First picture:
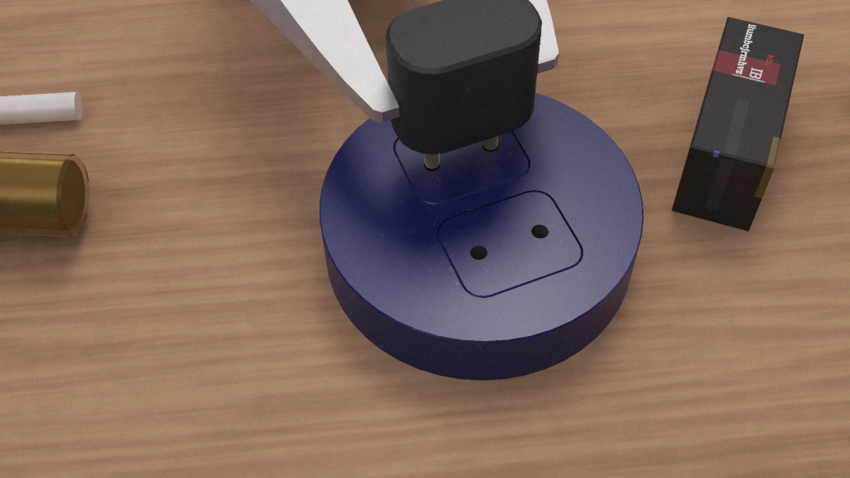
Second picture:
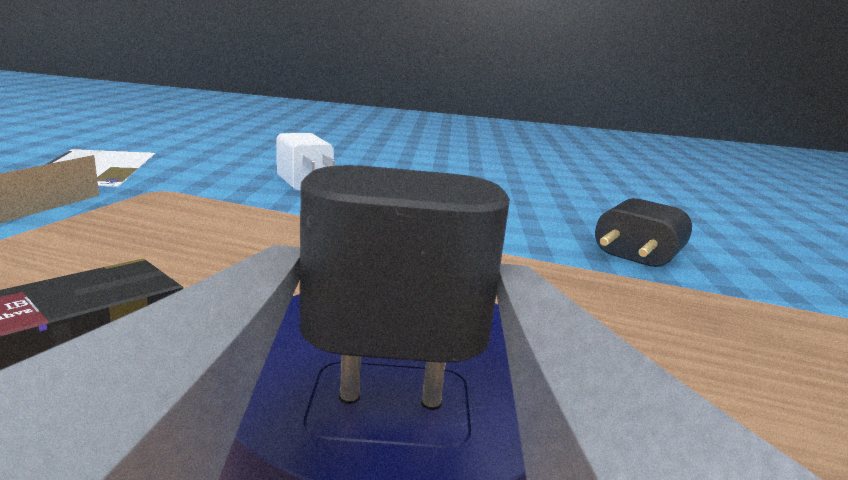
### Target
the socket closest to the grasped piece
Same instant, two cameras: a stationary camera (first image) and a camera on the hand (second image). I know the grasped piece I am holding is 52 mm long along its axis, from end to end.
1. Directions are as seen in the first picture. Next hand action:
It's lined up and straight, so push it straight in.
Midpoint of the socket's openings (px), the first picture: [461, 155]
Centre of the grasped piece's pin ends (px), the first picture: [461, 154]
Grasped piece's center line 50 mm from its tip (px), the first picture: [464, 31]
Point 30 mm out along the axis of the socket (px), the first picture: [462, 85]
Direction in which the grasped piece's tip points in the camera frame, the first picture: [0.01, 0.58, 0.81]
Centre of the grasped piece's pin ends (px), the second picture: [390, 399]
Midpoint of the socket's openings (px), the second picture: [390, 400]
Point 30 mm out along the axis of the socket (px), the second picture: [399, 282]
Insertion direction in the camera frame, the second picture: [-0.09, 0.93, 0.36]
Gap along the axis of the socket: 0.2 mm
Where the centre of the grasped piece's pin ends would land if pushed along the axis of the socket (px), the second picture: [390, 400]
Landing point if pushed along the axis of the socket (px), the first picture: [461, 155]
